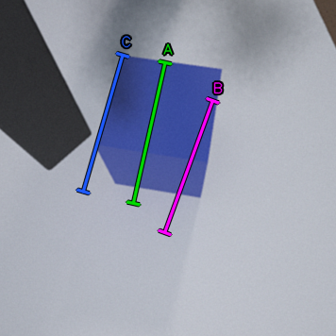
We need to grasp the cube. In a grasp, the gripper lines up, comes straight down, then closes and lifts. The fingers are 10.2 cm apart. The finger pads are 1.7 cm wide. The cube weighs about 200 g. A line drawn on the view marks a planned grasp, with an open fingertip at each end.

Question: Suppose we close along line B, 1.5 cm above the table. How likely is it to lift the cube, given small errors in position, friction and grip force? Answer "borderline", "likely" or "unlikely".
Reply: likely
